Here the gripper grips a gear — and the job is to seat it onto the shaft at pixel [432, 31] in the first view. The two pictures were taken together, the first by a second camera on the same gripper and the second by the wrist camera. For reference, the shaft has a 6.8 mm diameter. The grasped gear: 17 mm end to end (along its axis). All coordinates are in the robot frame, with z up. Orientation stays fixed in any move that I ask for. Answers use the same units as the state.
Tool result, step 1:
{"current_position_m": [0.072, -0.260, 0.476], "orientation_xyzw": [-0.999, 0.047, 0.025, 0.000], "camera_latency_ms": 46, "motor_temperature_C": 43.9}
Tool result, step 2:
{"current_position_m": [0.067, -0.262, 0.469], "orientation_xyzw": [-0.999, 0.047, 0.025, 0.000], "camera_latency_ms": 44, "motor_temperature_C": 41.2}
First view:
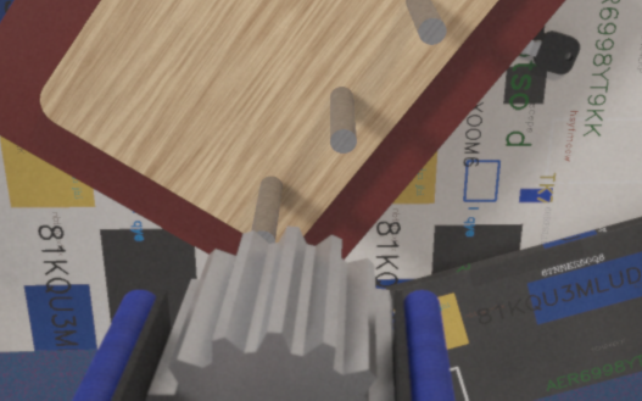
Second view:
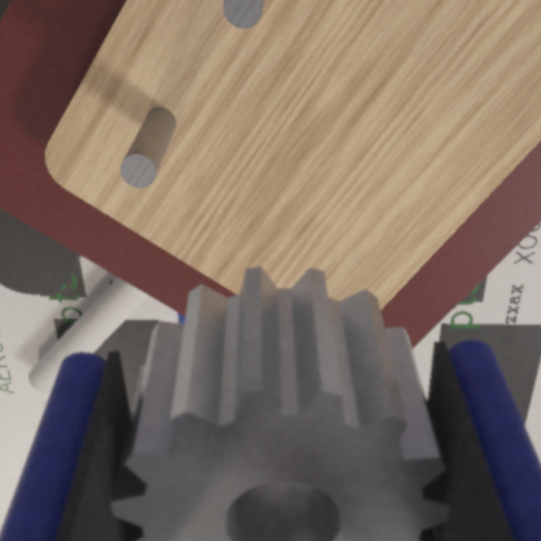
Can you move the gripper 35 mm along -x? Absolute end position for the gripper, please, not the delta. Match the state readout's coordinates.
[0.032, -0.262, 0.469]
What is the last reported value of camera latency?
44 ms
